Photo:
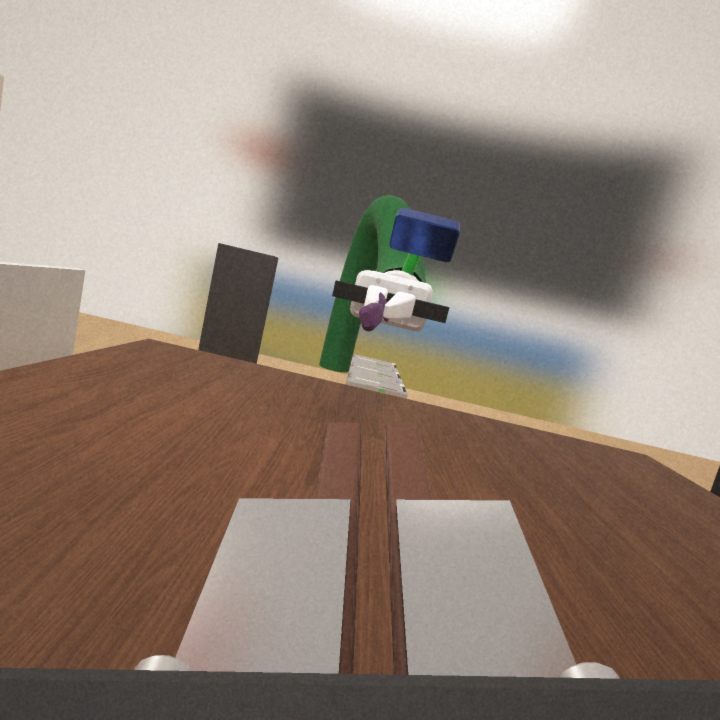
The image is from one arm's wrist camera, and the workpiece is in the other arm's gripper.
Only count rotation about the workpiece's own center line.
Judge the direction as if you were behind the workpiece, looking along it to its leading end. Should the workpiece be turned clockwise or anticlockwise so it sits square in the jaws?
anticlockwise
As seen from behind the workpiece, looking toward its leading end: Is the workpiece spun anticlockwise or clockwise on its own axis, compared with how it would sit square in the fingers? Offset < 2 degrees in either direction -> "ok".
clockwise
